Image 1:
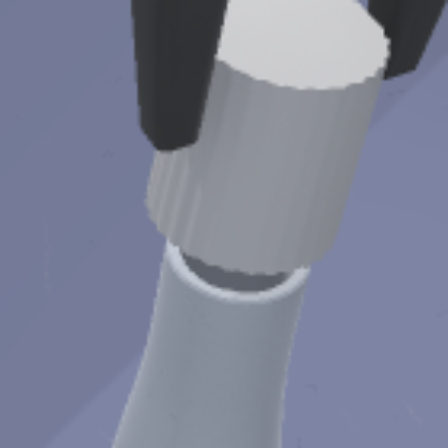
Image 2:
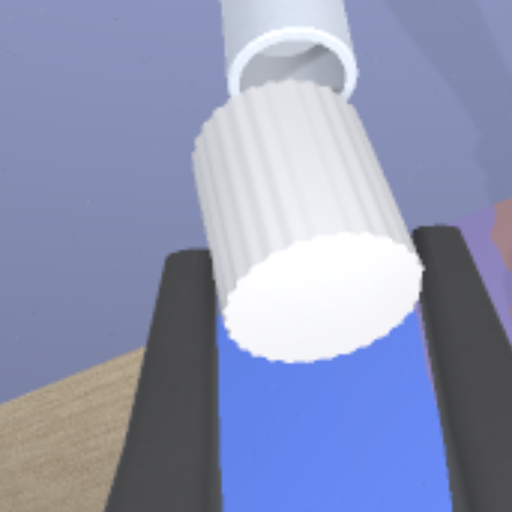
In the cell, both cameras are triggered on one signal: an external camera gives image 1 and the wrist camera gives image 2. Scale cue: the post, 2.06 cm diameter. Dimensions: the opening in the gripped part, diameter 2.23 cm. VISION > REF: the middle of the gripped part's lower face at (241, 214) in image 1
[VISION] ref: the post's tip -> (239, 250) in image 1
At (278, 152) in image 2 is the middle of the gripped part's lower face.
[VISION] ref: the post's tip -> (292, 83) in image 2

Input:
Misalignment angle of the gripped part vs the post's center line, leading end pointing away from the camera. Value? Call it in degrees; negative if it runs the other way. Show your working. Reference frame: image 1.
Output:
Leading end at (241, 214)
30 mm back along its center line: (289, 31)
If it were straight, that would be at (275, 48)
The difference has a component of 21.4 px away from the camera
At about 5.05 px/mm, that's 21.4 / 5.05 = 4.2 mm
Its tail end leans asin(4.2 / 30) = 8° that way, so its leading end points towards the camera
=> -8
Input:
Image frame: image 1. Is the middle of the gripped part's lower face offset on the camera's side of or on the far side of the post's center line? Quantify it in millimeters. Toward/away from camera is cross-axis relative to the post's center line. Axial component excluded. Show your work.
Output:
Image 1: leading end at (241, 214), post at (239, 250)
Image 2: leading end at (278, 152), post at (292, 83)
Let g be the gap along the axis, d the offset away from image 1's camera, and s the offset to the right in image 1
s ≈ -0.7 mm
In image 1 it looks 4.8 mm out along the axis: 0.72 g + 0.69 d = 4.8
In image 2 it looks 9.9 mm out along the axis: 0.67 g - 0.57 d + 0.48 s = 9.9
Solving: g = 11.2 mm, d = -4.8 mm
=> Camera's side, 4.8 mm
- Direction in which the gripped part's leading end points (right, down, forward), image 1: [-0.12, 0.72, 0.68]
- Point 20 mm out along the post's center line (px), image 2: (306, 178)
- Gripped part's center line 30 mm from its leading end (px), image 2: (324, 303)
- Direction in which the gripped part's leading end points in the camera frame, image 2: [-0.19, -0.76, 0.62]
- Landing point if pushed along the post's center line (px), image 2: (272, 101)
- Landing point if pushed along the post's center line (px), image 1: (229, 272)
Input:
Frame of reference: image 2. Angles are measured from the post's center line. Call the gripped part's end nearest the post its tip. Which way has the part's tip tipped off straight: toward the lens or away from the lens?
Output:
Away from the lens, by 5°.
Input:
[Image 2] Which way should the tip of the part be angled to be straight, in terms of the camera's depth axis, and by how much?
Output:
Toward the camera, 5°
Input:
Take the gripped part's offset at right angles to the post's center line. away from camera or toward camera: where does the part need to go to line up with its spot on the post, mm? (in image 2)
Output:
toward camera, 3.2 mm
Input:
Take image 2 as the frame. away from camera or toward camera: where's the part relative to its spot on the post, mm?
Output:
away from camera, 3.2 mm
